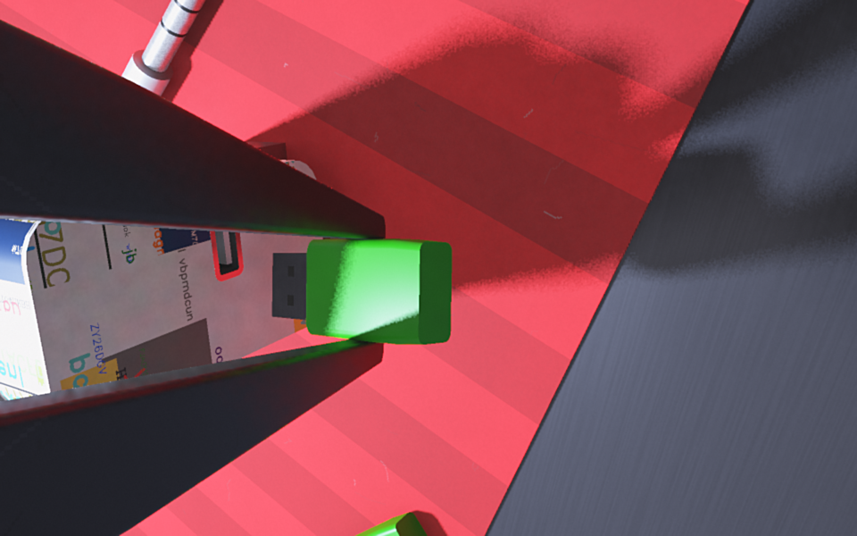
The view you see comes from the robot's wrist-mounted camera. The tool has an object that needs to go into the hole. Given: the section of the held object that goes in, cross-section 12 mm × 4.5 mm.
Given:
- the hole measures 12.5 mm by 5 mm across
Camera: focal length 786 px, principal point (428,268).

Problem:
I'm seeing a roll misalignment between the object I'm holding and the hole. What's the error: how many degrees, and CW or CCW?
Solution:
14° CW
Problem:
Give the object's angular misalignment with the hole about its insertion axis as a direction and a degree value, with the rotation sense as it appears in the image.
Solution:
clockwise 14 deg
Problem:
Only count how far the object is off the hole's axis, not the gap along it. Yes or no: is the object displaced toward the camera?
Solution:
No
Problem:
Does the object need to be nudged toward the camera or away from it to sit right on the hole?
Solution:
Toward it
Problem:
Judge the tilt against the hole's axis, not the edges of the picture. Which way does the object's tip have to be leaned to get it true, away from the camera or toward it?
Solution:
Toward
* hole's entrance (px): (226,241)
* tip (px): (281,284)
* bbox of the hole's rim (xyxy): [212, 206, 239, 275]
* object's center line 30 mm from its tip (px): (395,290)
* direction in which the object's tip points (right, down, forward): [-0.75, -0.02, 0.66]
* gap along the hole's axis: 10.8 mm
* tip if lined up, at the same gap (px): (267,246)
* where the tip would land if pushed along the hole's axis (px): (240,277)
